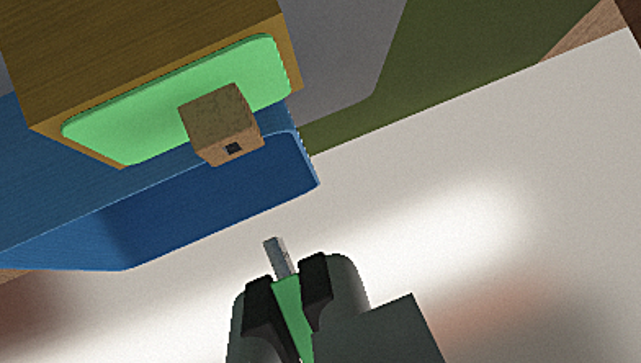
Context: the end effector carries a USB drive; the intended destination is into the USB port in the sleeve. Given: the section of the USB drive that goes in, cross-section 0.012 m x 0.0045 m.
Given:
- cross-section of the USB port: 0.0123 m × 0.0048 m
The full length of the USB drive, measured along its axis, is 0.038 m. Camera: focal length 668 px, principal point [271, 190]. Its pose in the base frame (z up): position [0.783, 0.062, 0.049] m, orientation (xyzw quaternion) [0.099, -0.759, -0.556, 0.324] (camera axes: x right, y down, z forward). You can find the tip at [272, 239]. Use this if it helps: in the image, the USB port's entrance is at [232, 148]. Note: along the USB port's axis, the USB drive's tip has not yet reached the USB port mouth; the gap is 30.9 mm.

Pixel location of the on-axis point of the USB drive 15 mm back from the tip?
[291, 286]
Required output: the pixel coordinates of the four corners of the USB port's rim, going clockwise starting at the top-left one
[221, 147], [235, 141], [242, 149], [229, 155]
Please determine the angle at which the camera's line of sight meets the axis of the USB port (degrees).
75.5
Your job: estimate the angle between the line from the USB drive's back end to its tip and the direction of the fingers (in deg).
65.7
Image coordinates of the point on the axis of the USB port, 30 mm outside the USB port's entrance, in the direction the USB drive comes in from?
[269, 238]
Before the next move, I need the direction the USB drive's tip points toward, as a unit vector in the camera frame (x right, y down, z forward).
[-0.38, -0.91, 0.17]
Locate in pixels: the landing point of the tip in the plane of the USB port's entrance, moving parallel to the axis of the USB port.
[233, 147]
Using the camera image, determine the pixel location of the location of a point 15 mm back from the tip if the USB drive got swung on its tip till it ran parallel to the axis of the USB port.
[291, 286]
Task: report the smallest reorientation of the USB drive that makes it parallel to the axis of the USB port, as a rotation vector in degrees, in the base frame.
[0, 0, 0]
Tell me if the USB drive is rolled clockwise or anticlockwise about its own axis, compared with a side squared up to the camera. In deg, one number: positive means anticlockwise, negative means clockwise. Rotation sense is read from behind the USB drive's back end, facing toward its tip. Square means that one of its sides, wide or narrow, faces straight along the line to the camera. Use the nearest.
8.3
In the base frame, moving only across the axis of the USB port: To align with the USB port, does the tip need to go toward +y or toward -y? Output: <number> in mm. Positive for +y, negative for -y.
1.1
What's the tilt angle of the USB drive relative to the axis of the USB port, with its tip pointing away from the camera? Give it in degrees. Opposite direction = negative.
0.0
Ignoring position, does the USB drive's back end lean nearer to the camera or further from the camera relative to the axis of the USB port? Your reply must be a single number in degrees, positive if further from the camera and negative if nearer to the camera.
0.0
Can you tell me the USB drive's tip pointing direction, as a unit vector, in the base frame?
[0.00, 0.00, -1.00]
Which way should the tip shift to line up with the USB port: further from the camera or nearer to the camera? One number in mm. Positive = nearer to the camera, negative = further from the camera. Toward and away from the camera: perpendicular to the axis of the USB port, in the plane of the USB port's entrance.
-1.0
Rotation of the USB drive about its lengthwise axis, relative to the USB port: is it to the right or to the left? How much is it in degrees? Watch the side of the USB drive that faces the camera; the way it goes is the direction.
2.7° left
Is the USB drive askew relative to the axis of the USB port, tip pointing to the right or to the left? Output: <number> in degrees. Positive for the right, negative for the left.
0.0
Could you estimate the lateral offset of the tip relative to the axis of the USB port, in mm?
1.1
